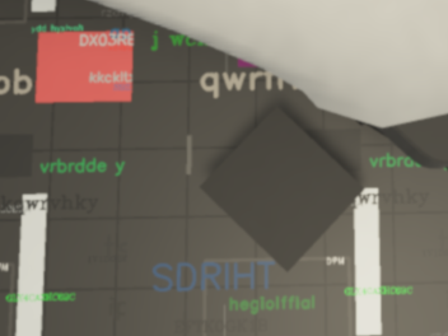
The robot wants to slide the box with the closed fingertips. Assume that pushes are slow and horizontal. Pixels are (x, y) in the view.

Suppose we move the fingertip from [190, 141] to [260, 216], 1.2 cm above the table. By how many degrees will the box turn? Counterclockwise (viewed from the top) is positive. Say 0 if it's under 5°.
29
